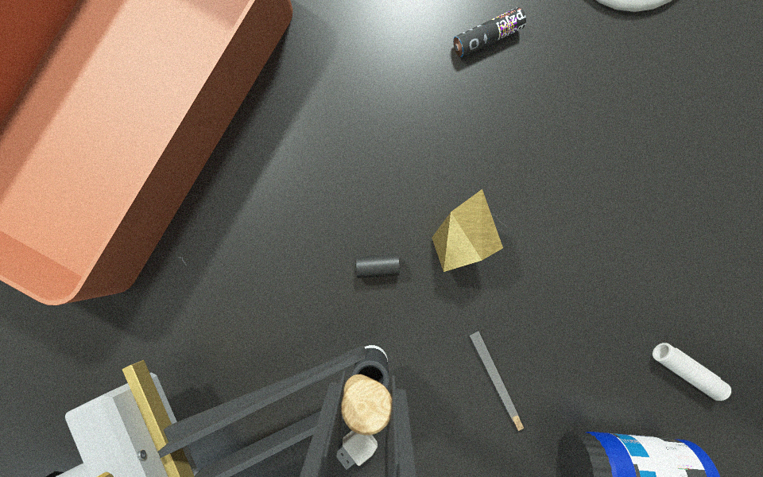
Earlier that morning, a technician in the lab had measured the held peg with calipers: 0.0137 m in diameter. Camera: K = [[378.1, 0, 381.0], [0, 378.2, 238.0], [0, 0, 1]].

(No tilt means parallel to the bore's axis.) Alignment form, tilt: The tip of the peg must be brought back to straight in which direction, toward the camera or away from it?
The tip must be brought back 15° toward the camera.
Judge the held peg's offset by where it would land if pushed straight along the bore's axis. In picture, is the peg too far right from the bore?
No
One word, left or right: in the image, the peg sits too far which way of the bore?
left
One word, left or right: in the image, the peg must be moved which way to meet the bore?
right
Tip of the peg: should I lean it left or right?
Right.
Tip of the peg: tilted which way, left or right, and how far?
3° to the left
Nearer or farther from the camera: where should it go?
nearer
